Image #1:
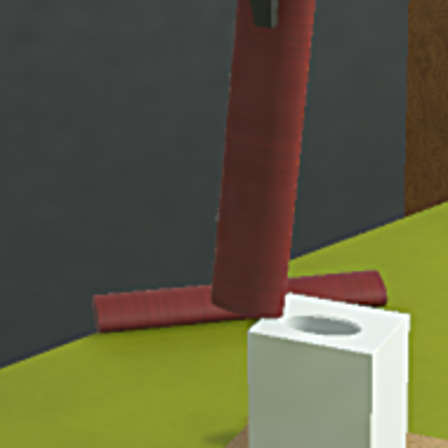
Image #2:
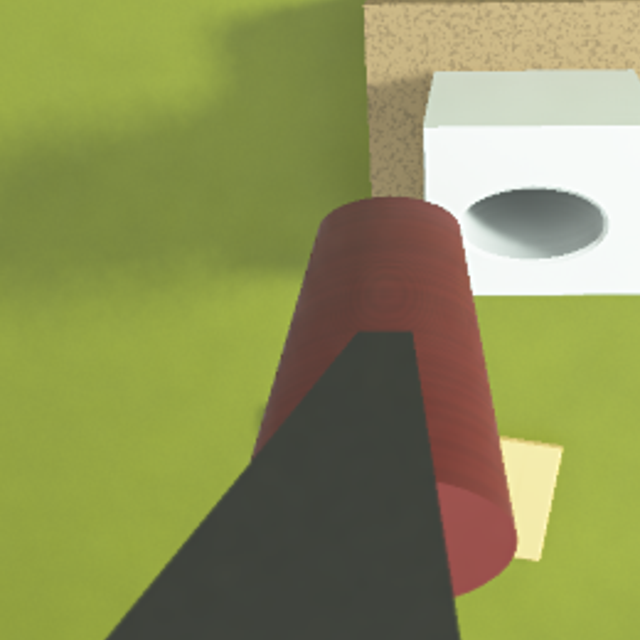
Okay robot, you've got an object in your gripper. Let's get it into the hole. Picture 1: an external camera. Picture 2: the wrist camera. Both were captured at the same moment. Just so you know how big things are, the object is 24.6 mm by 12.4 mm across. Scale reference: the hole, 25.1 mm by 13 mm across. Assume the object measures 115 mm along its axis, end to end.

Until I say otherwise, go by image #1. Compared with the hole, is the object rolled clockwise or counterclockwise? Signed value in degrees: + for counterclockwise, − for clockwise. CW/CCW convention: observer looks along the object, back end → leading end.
-1

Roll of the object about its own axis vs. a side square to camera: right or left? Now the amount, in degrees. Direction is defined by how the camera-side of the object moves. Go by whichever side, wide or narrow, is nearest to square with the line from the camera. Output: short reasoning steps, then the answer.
Across its leading end, its midline runs from [212, 299] to [282, 317]
Square to the camera, that would run from [208, 304] to [285, 311]
So it's rolled about 24° left
Answer: left, 24°

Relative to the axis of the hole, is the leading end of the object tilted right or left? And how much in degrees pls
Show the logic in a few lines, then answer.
Leading end at [246, 308]
50 mm back along its center line: [261, 154]
If it were straight, that would be at [245, 156]
The difference has a component of 15.3 px right
At about 3.32 px/mm, that's 15.3 / 3.32 = 4.6 mm
Its back end leans asin(4.6 / 50) = 5° that way, so its leading end points left
Answer: left, 5°

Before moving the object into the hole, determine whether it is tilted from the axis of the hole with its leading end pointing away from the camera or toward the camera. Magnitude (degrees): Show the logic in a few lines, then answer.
If it were straight, the object would be seen about 66° from end-on
It's seen about 69° from end-on
Its back end leans 69 - 66 = 3° away from the camera, so its leading end points toward the camera
Answer: toward, 3°

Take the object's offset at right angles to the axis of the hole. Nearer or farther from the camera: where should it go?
nearer

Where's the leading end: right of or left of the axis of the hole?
left

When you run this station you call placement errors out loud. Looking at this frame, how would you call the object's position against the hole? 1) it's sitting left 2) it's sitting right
1
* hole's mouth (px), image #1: [320, 324]
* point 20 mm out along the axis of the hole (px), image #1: [320, 263]
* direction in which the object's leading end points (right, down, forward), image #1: [-0.10, 0.96, 0.27]
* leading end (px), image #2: [389, 231]
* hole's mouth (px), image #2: [532, 225]
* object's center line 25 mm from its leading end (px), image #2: [387, 269]
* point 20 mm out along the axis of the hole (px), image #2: [536, 264]
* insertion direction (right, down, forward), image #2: [0.00, -0.31, 0.95]
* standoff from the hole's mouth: 1.1 mm
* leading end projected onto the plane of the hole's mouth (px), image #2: [390, 229]
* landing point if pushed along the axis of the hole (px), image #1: [246, 311]
